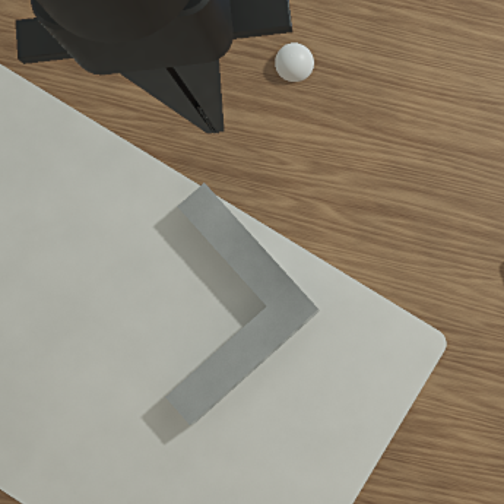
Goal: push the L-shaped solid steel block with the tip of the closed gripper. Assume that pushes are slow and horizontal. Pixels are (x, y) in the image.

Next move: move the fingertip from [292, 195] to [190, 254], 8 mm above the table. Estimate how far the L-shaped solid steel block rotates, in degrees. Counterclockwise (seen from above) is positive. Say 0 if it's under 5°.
30

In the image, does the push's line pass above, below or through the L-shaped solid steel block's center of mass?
Above it

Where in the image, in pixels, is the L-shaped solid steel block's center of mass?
[241, 304]

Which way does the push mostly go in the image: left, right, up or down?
left
